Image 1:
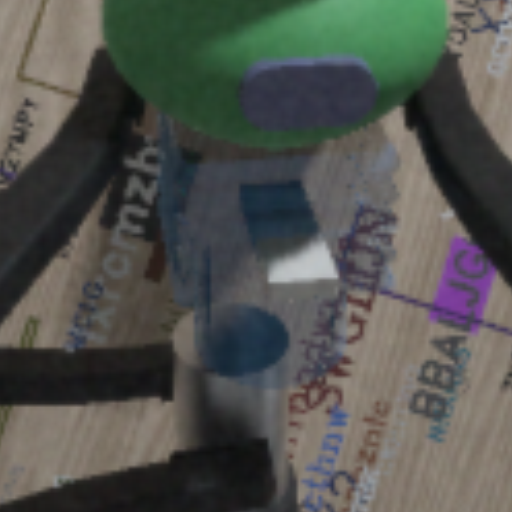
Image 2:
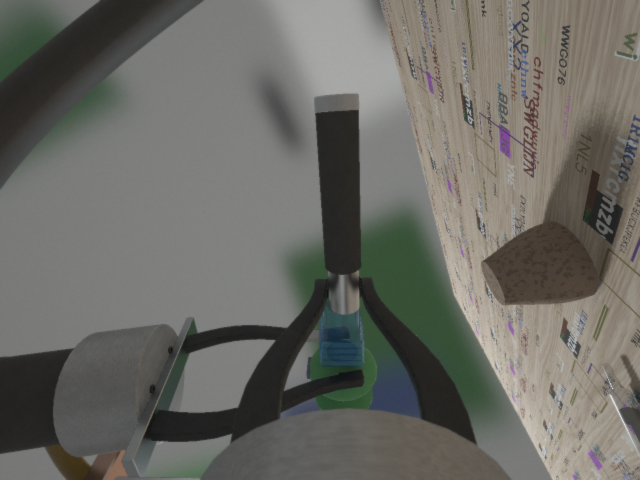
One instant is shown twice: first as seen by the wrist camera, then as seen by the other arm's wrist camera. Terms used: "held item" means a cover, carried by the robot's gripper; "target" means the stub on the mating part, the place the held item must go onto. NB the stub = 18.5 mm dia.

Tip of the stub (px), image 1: (230, 337)
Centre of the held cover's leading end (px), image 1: (268, 338)
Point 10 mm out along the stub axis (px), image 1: (230, 284)
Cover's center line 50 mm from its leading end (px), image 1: (272, 51)
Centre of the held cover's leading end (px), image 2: (340, 302)
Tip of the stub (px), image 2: (344, 305)
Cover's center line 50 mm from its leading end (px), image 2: (342, 361)
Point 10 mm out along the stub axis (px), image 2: (345, 318)
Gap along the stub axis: 1.3 mm
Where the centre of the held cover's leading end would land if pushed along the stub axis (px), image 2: (340, 300)
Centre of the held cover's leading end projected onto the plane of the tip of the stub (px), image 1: (268, 345)
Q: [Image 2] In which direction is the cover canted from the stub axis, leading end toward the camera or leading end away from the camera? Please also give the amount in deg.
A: 0 degrees
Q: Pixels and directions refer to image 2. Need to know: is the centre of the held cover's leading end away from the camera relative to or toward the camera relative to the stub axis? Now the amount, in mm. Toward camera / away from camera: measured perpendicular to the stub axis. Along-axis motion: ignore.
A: Away, 5.7 mm
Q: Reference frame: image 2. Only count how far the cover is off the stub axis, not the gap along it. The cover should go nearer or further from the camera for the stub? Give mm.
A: Nearer, 5.7 mm.
